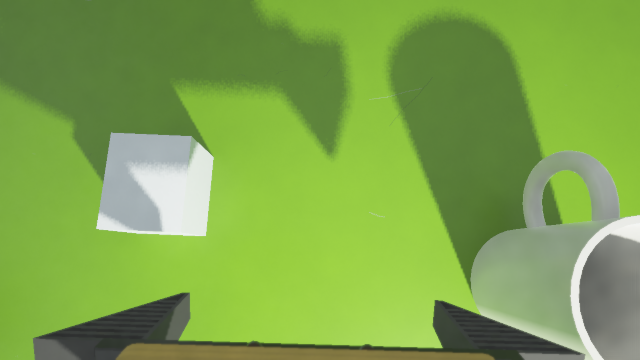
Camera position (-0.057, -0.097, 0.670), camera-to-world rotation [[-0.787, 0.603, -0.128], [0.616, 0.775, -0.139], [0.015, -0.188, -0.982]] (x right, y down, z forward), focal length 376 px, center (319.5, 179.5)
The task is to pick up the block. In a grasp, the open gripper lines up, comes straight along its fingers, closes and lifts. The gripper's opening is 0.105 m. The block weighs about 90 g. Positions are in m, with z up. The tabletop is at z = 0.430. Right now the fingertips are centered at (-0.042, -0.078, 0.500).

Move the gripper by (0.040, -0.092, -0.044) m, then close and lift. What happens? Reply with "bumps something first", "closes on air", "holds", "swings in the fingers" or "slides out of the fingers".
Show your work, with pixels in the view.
Open fingertips: (63, 207) and (249, 213)
Their height above the table: 0.027 m
Way in: clear.
The fingers overlap it by 0.022 m from their tips.
Width at the pads: 0.042 m
Once gripped, the pads press on it head-on.
Weight: about 90 g
Center of mass: (162, 188)
The pads can hold that.
Answer: holds
